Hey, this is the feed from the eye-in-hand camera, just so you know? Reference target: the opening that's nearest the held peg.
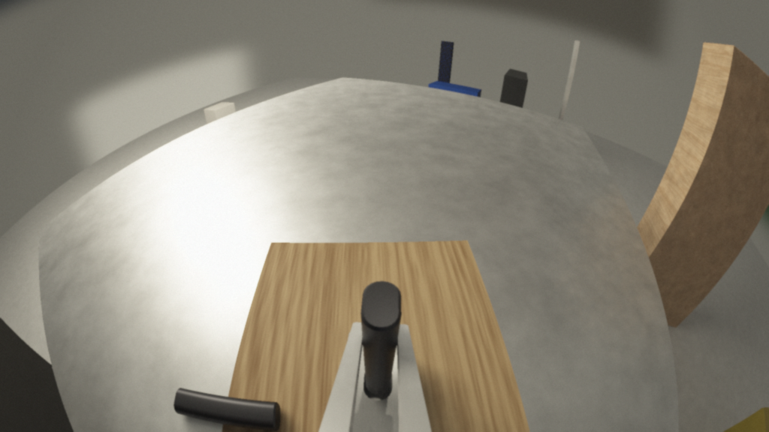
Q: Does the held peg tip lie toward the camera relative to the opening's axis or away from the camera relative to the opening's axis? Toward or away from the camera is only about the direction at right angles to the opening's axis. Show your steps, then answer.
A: Bottom at (378, 378), opening at (378, 381)
Gap along the axis ≈ 3.4 mm
Pushed straight in, it lands at (378, 379)
Its miss has a component of 1.8 px away from the camera
Scale that way ≈ 1.41 px/mm
Offset = 1.8 / 1.41 = 1.3 mm
Answer: away
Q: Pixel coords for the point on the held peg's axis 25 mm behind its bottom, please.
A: (378, 364)
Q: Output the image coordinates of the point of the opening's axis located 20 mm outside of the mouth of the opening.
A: (378, 371)
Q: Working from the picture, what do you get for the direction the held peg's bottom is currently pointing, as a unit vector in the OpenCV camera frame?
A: [-0.03, 0.79, 0.61]
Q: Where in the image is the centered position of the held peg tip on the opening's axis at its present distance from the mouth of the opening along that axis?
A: (378, 379)
